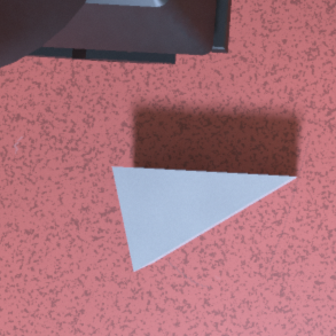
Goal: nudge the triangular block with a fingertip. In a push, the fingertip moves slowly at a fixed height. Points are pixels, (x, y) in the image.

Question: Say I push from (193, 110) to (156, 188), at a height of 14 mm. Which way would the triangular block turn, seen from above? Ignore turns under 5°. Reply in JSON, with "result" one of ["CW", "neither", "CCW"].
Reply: {"result": "CCW"}

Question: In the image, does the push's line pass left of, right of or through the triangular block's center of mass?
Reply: Left of it

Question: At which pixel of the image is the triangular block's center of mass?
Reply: (187, 203)

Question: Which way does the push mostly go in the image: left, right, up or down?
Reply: down
